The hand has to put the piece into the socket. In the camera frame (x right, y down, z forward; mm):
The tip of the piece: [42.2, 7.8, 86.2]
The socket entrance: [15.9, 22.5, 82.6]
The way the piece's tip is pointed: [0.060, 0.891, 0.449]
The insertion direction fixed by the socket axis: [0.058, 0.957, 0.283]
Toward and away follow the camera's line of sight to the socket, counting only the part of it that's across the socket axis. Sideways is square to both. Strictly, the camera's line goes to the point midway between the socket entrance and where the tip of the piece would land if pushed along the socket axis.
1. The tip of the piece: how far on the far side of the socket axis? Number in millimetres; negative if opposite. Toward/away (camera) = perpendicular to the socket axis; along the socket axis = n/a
16
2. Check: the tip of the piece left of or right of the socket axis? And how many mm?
right, 23 mm
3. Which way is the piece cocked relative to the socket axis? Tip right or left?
left
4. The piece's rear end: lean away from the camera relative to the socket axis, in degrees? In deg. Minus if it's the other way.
-9.8
